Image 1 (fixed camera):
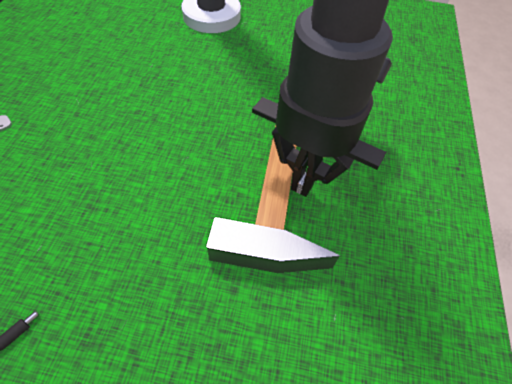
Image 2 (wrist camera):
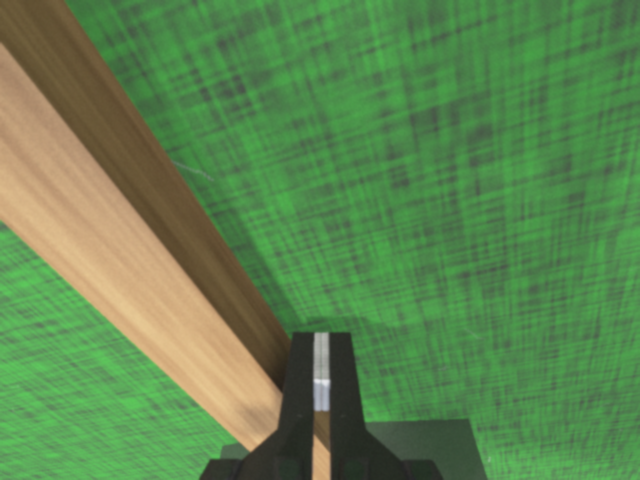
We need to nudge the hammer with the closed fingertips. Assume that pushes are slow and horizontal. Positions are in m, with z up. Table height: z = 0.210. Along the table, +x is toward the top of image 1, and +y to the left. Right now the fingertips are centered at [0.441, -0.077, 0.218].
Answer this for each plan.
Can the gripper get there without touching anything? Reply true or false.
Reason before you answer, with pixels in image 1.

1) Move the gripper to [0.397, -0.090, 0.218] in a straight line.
Path of the gripper's tip: [301, 188] to [318, 224]
Height above the table: 0.008 m to 0.008 m
Nothing is in the way.
Answer: true
